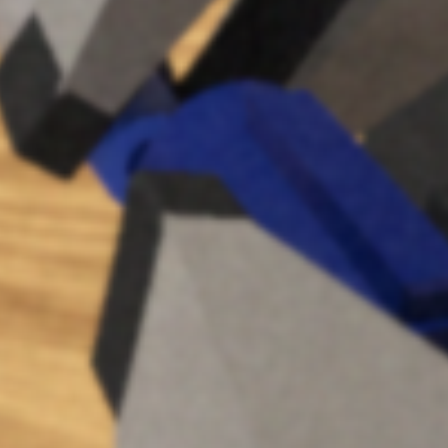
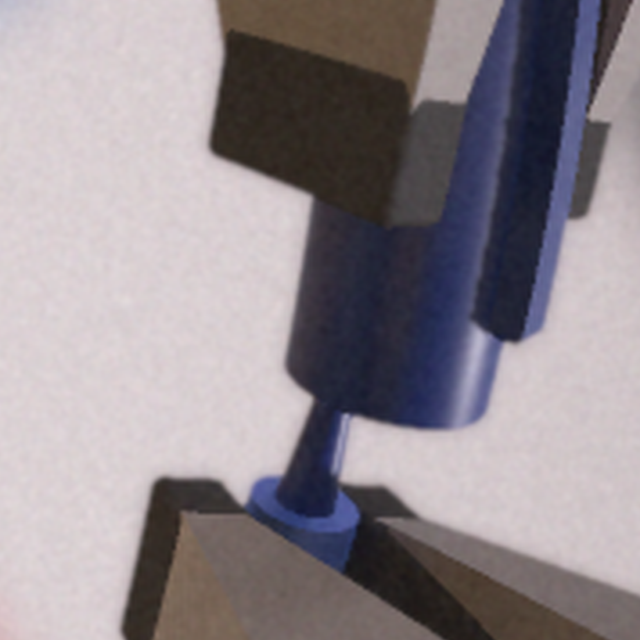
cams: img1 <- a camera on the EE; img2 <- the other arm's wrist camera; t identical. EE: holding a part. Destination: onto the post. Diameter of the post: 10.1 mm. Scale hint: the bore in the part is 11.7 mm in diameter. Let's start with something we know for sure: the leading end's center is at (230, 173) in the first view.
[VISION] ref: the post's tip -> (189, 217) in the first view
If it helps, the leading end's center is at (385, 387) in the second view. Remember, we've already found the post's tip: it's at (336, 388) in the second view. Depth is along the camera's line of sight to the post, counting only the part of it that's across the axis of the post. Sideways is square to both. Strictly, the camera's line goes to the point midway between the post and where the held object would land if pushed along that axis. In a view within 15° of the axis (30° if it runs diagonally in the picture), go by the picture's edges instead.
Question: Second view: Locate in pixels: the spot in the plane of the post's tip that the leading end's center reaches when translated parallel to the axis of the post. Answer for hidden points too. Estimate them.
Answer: (376, 419)

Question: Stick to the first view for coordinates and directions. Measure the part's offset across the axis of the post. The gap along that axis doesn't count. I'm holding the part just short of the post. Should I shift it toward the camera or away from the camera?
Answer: I should shift it away from the camera.

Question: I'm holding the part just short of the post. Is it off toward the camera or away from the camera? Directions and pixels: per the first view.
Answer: It's off toward the camera.

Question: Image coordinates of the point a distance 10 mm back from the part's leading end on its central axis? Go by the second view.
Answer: (413, 249)

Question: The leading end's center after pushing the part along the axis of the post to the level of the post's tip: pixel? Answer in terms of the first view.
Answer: (220, 159)

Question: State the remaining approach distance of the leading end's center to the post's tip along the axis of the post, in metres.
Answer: 0.0025 m

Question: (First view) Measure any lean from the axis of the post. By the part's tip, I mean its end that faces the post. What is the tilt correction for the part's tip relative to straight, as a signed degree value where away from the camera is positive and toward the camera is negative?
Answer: +2.7°

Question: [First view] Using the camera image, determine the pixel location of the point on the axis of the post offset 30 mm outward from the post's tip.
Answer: (334, 439)

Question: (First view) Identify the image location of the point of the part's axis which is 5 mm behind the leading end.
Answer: (254, 205)

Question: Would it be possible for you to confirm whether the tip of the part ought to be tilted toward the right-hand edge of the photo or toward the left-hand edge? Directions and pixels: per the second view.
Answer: It ought to be tilted toward the left-hand edge.

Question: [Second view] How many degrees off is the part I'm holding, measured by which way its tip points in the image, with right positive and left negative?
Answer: 2.8°

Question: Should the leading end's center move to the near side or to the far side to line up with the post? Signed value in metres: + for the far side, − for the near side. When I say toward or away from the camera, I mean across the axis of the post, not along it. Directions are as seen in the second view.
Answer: +0.0039

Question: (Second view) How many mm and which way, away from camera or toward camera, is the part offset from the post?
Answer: 3.9 mm toward the camera.
